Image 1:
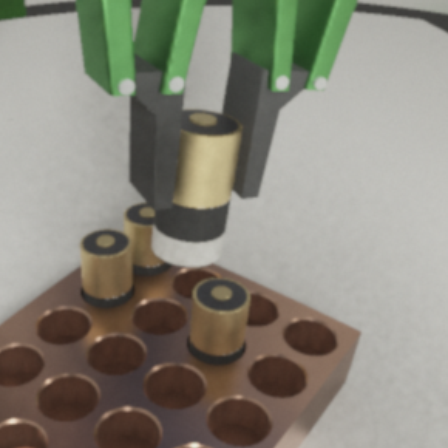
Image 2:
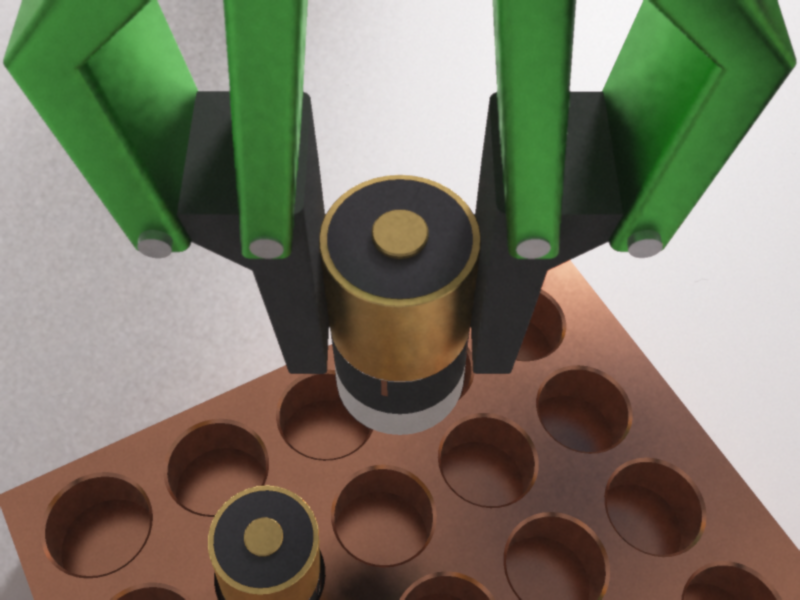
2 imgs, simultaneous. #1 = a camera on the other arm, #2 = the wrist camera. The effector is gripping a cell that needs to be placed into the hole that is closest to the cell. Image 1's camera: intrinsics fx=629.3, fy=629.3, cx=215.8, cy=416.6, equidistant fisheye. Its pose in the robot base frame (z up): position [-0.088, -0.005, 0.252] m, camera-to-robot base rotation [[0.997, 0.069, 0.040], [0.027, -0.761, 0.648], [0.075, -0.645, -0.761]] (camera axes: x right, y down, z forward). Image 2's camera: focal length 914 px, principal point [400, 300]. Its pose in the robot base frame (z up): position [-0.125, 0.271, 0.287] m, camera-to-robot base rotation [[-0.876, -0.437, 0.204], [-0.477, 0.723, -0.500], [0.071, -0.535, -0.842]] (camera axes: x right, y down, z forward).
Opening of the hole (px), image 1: [175, 385]
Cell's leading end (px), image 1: [186, 247]
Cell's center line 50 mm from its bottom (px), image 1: [203, 121]
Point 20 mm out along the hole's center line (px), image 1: [176, 353]
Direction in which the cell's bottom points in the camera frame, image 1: [-0.13, 0.68, 0.72]
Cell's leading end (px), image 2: [399, 377]
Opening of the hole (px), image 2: [383, 514]
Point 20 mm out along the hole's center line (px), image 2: [388, 488]
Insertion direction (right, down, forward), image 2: [-0.07, 0.53, 0.84]
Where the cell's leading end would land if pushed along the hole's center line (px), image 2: [380, 505]
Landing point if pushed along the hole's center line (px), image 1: [179, 388]
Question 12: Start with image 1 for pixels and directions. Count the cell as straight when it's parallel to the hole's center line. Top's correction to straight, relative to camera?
2.7° toward the camera.
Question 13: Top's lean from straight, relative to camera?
2.7° away from the camera.
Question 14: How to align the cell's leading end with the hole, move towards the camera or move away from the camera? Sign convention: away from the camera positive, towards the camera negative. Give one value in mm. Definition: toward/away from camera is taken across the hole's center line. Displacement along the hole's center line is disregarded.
2
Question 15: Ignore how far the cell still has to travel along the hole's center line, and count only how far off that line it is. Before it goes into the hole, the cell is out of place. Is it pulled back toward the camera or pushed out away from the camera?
Pulled back
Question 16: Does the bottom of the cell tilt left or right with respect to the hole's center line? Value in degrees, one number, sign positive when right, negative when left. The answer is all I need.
-3.2
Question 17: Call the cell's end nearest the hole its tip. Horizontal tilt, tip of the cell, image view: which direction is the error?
Left
